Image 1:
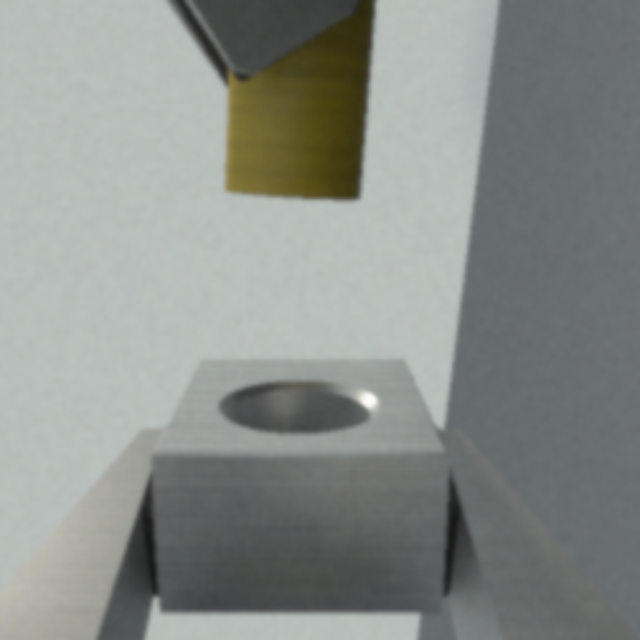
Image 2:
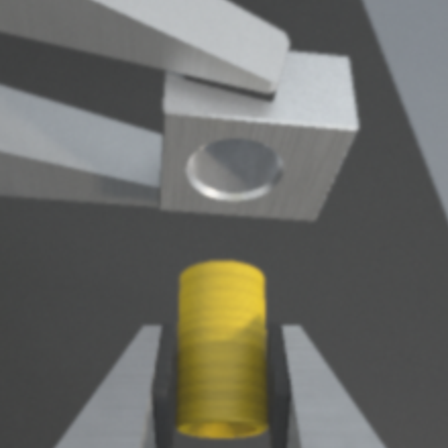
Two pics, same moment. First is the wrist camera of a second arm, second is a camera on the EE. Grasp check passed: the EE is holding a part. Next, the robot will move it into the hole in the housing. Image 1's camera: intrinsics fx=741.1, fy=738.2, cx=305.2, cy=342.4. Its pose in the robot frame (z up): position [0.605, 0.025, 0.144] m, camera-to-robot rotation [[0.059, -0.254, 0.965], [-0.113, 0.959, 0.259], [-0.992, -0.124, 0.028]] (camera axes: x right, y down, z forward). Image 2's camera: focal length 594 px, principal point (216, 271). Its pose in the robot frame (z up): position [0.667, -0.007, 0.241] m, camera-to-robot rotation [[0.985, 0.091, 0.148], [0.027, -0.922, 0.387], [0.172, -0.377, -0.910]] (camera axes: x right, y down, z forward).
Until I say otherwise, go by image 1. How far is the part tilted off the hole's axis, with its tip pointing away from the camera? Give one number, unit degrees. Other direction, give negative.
-0.6
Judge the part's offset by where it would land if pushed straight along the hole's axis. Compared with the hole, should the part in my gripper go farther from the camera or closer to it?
It should go farther from the camera.
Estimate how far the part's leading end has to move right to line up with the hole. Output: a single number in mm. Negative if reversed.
1
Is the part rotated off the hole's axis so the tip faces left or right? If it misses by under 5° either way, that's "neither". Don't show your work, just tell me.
neither
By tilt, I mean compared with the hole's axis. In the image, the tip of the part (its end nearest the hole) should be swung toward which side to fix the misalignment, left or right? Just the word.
right
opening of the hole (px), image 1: (298, 404)
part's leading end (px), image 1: (292, 194)
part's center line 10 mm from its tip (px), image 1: (298, 93)
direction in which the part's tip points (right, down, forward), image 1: [-0.06, 0.97, 0.24]
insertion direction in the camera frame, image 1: [0.00, 0.97, 0.25]
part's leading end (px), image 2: (221, 279)
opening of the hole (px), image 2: (235, 171)
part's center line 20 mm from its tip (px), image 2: (221, 397)
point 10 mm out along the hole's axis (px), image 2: (235, 215)
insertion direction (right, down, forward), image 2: [0.01, -0.87, 0.49]
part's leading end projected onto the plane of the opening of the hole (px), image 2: (222, 168)
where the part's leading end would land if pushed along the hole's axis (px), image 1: (293, 411)
